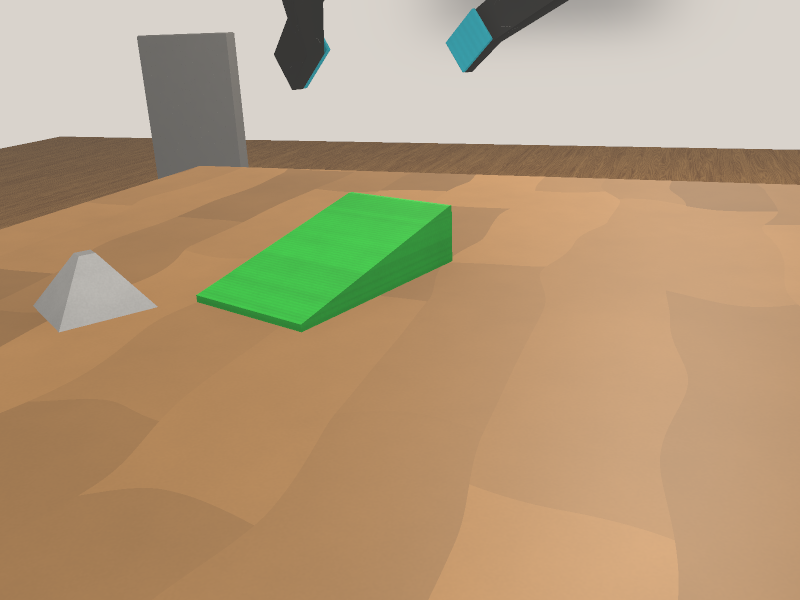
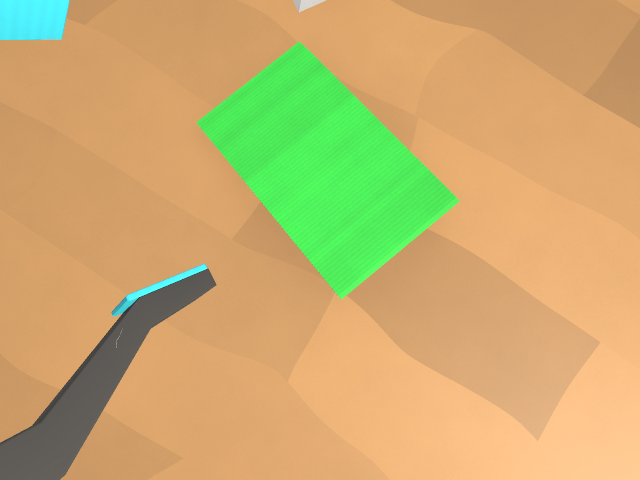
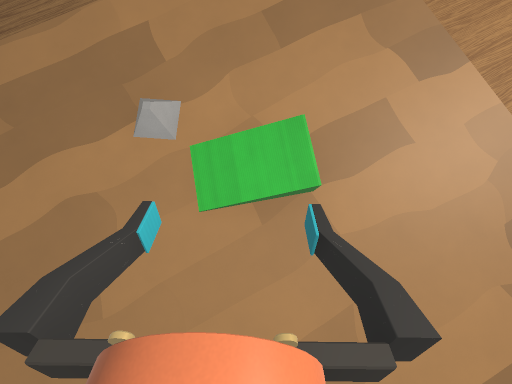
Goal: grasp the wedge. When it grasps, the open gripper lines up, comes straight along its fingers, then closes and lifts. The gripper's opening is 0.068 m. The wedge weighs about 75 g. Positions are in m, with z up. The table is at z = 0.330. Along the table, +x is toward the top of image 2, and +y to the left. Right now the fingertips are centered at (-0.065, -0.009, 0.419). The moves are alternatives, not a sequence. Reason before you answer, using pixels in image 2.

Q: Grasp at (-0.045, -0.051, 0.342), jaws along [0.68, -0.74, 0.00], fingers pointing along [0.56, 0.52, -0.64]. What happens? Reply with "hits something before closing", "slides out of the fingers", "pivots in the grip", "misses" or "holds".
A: Open fingertips: (249, 207) and (371, 98)
Their height above the table: 0.012 m
Way in: clear.
The fingers overlap it by 0.016 m from their tips.
Width at the pads: 0.058 m
Once gripped, the pads press on it about 5° from head-on.
Weight: about 75 g
Center of mass: (338, 186)
The pads can hold that.
Answer: holds

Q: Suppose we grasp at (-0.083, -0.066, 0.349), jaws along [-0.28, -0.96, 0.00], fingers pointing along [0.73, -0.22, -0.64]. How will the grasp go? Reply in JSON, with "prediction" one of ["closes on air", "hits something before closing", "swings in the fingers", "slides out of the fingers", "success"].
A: Open fingertips: (267, 218) and (434, 268)
Their height above the table: 0.019 m
Way in: clear.
The fingers overlap it by 0.018 m from their tips.
They meet a corner or a slope.
That's too steep for friction to hold.
Answer: {"prediction": "slides out of the fingers"}

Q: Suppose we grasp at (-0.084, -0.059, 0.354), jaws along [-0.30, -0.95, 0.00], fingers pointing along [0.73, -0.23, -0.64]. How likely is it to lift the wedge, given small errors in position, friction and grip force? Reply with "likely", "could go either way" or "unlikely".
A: Open fingertips: (247, 216) and (418, 270)
Their height above the table: 0.024 m
Way in: clear.
The fingers overlap it by 0.011 m from their tips.
They meet a corner or a slope.
That's too steep for friction to hold.
Answer: unlikely
